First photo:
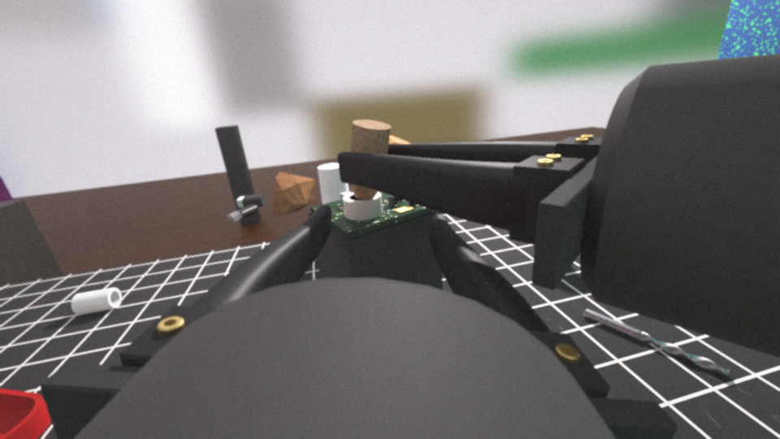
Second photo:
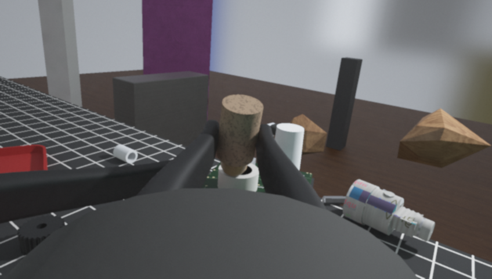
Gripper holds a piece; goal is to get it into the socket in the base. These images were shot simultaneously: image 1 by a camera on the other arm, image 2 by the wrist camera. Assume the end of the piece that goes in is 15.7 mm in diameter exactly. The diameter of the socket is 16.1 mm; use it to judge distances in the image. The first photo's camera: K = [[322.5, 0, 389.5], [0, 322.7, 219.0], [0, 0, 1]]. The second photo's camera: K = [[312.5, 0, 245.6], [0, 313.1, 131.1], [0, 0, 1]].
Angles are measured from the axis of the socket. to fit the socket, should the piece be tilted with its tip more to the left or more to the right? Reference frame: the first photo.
right
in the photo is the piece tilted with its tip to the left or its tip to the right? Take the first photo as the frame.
left
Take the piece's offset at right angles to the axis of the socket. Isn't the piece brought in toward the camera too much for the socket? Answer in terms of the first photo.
Yes
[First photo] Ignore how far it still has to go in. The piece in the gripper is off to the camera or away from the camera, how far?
To the camera, 7 mm.
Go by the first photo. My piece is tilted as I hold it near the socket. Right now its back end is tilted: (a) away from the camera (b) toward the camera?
b
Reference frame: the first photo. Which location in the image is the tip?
(364, 195)
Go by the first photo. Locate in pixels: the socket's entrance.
(362, 196)
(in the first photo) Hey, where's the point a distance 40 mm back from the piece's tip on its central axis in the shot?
(371, 131)
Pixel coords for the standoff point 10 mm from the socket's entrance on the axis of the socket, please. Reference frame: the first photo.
(360, 181)
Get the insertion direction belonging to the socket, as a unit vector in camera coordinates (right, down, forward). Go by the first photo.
[0.08, 0.93, 0.37]
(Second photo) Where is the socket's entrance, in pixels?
(238, 169)
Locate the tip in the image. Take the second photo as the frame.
(233, 169)
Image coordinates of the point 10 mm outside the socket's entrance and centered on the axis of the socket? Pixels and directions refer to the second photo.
(240, 154)
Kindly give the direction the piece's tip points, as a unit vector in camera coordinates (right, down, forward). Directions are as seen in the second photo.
[-0.14, 0.84, 0.53]
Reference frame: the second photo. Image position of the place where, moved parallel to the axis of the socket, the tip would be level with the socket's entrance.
(232, 173)
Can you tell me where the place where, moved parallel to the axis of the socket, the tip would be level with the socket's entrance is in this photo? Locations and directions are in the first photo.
(364, 199)
